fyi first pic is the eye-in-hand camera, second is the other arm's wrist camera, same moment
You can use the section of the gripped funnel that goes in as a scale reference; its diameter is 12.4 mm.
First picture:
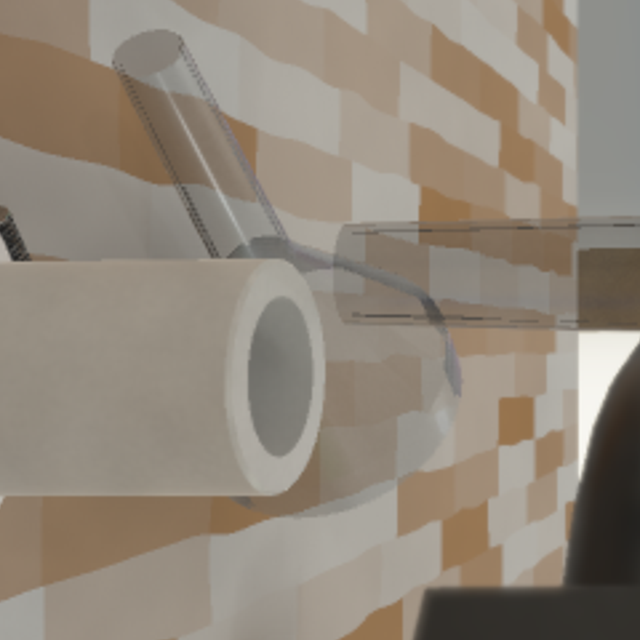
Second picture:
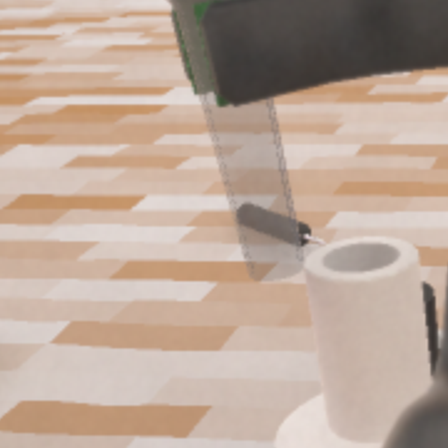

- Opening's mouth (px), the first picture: (282, 376)
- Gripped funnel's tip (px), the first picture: (347, 274)
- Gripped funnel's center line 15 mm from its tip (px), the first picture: (500, 274)
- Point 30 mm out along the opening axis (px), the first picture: (615, 373)
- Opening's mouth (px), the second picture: (361, 257)
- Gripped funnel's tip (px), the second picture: (277, 270)
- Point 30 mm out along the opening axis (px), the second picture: (340, 93)
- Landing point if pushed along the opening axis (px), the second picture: (278, 277)
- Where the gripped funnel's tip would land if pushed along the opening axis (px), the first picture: (334, 274)
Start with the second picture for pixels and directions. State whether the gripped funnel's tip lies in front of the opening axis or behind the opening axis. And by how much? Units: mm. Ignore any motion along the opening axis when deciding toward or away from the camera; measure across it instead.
In front, 5 mm
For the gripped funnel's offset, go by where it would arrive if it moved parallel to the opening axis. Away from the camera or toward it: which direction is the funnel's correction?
Away from the camera.
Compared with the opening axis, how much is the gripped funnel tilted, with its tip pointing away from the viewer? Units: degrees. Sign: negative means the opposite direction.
-2.0
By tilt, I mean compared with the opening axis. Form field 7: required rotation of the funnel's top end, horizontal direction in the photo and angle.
Right, 3.7°
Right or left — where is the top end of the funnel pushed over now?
It is pushed over to the left.
